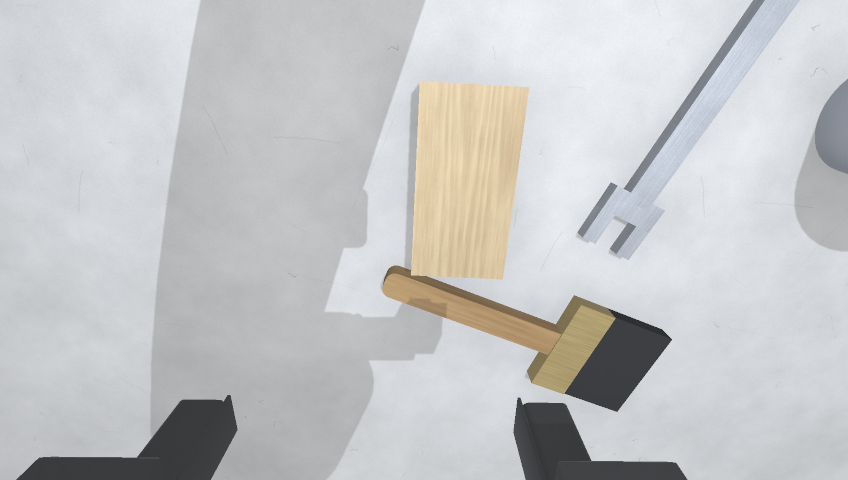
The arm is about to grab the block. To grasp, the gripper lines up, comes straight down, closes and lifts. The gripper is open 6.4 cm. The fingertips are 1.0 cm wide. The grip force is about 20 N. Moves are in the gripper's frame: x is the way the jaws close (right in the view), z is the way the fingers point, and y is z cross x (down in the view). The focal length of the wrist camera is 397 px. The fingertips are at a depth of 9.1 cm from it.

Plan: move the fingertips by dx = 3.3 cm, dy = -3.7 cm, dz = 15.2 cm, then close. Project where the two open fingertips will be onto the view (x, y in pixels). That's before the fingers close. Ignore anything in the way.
[405, 149] and [522, 151]

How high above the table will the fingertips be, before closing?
1.4 cm

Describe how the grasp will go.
It's held firmly, and lifts cleanly.
